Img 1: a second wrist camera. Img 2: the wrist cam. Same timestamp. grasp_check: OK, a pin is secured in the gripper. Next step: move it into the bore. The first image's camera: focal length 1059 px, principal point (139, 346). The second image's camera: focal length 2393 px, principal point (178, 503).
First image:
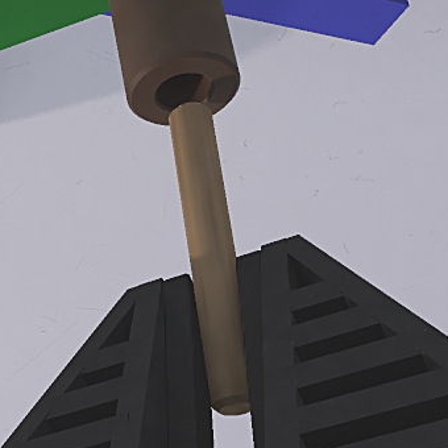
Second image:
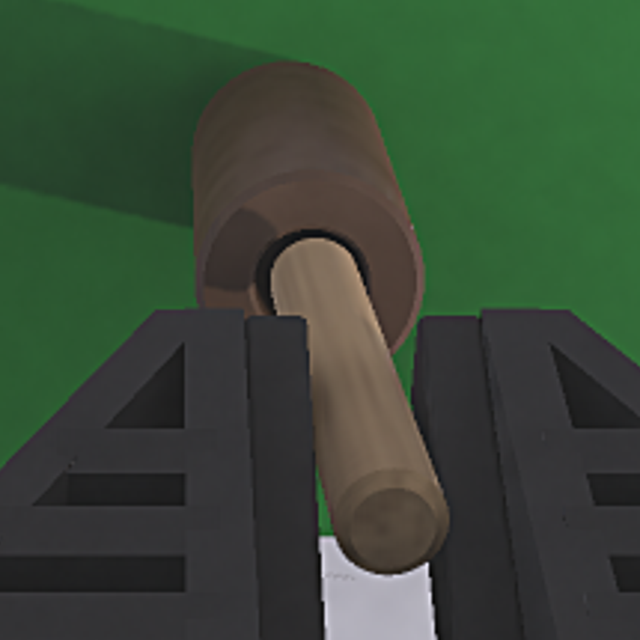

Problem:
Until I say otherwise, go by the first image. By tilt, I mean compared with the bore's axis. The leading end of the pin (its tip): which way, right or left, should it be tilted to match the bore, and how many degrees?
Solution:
Left, 2°
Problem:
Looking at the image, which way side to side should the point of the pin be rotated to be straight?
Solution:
Left
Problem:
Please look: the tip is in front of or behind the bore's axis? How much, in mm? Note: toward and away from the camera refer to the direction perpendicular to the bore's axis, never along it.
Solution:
Behind, 0.8 mm
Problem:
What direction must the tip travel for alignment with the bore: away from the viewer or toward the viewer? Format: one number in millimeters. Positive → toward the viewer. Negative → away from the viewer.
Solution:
0.8
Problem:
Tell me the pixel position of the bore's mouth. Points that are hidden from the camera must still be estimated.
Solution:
(184, 93)
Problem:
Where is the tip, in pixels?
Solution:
(189, 112)
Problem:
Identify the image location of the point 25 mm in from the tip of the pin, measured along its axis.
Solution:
(228, 357)
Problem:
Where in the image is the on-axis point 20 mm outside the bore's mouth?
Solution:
(224, 281)
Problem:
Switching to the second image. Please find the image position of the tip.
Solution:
(313, 277)
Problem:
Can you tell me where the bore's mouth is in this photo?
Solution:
(310, 284)
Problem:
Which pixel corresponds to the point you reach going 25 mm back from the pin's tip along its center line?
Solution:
(377, 478)
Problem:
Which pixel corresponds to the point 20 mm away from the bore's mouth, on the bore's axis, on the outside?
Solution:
(336, 431)
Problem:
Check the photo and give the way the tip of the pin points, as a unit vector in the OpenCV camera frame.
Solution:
[-0.04, -0.38, 0.92]
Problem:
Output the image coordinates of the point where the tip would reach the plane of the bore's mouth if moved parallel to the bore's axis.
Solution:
(311, 267)
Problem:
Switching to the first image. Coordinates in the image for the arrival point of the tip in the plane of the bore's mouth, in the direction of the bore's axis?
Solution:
(186, 98)
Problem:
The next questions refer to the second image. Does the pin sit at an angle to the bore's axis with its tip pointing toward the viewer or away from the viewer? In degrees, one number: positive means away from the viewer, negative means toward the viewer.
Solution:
-1
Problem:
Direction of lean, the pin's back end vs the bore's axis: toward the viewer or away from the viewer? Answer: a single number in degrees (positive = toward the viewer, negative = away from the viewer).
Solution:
-1
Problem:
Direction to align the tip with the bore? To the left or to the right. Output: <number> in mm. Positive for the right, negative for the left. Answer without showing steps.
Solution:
-0.2
